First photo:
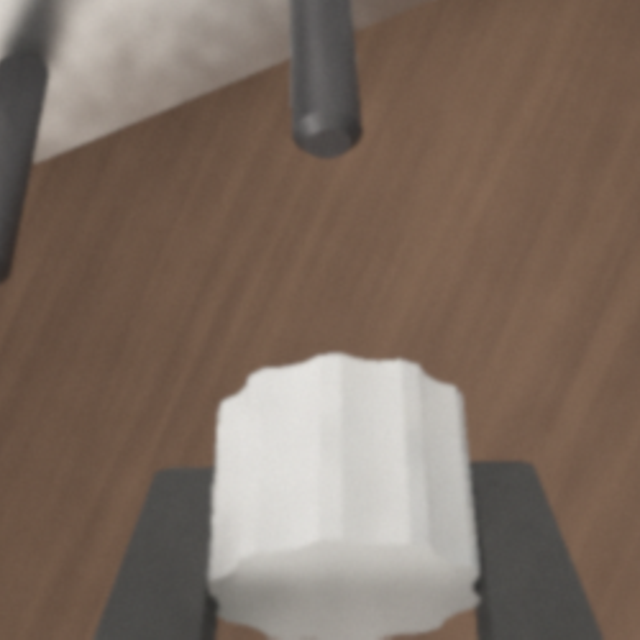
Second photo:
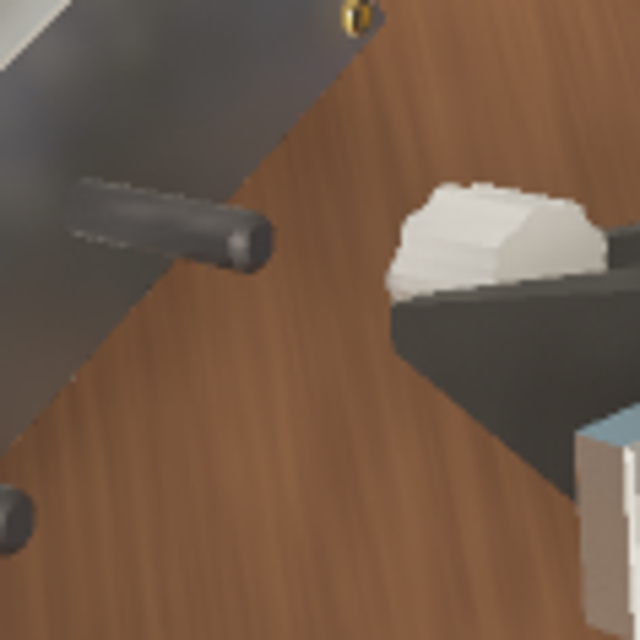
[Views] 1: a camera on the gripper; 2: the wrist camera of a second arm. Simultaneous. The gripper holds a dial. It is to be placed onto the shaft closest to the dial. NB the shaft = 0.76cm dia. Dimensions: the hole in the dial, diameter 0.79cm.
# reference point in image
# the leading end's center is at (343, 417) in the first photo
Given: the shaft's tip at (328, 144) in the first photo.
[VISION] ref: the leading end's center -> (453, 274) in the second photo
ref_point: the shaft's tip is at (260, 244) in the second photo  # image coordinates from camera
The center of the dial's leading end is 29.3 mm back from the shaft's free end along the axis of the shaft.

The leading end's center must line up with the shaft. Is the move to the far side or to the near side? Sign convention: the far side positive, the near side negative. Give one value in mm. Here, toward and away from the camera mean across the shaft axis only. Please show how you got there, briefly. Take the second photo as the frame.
The second photo: leading end at (453, 274), shaft at (260, 244)
The first photo: leading end at (343, 417), shaft at (328, 144)
Let g be the gap along the axis, d the offset away from the second photo's camera, and s the offset downward in the second photo
s ≈ -1.1 mm
In the second photo it looks 21.2 mm out along the axis: 0.74 g + 0.68 d = 21.2
In the first photo it looks 0.0 mm across the axis (right is positive): 0.91 d - 0.41 s = 0.0
Solving: g = 29.1 mm, d = -0.5 mm
Answer: +0.5
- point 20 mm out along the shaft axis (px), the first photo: (338, 321)
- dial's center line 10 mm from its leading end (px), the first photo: (344, 548)
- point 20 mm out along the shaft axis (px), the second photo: (389, 271)
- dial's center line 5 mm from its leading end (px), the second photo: (488, 282)
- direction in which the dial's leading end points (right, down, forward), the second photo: [-0.60, -0.10, 0.80]
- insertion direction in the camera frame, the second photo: [-0.63, -0.09, 0.77]
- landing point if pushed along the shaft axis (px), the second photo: (259, 234)
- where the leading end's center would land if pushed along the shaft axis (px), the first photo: (327, 136)

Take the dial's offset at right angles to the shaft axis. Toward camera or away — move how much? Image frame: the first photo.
1.3 mm away from the camera.

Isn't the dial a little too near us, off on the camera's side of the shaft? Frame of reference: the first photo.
Yes
